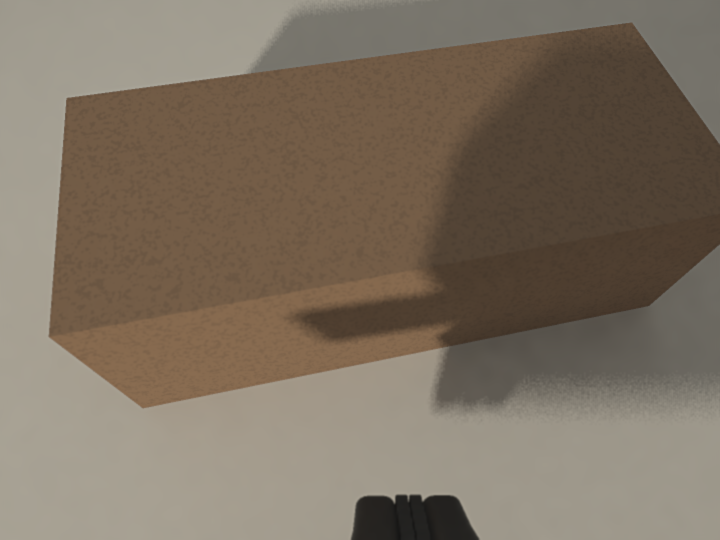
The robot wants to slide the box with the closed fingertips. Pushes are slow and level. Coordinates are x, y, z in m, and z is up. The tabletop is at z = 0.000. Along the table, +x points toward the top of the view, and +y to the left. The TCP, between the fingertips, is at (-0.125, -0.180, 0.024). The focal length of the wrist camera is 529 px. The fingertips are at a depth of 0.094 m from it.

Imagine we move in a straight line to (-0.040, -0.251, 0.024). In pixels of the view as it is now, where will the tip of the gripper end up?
(665, 166)

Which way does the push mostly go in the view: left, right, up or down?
up

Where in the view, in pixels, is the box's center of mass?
(389, 213)

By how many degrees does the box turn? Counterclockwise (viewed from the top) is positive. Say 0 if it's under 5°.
21

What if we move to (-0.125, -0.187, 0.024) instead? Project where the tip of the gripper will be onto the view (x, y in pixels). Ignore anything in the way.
(442, 538)

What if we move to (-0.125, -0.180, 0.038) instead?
(415, 532)

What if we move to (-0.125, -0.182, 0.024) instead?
(416, 537)

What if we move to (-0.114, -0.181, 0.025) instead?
(409, 470)
